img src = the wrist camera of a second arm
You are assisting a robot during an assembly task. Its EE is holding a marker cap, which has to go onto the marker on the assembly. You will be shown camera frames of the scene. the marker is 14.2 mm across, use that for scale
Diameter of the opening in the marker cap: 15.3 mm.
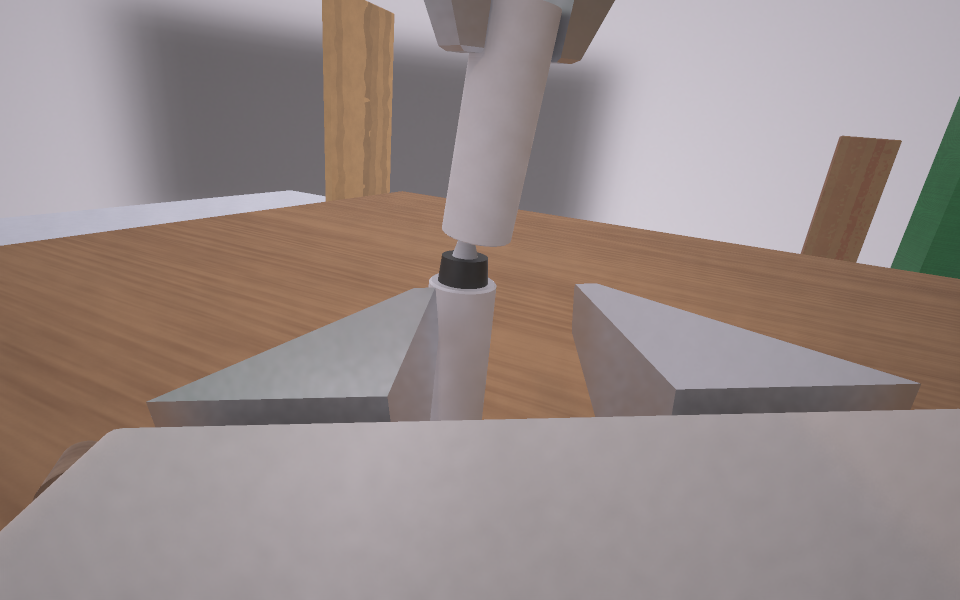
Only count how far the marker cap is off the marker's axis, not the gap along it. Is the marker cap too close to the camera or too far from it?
Too close

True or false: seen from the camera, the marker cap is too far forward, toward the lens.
True

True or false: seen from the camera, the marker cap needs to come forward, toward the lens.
False

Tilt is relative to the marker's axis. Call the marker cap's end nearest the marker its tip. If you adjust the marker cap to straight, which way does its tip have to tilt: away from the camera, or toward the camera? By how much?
Toward the camera, 5 degrees

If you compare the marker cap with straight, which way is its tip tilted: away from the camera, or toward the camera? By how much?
Away from the camera, 5 degrees

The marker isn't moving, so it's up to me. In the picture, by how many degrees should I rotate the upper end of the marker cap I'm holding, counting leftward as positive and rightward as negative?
5°

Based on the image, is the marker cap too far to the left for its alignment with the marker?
No
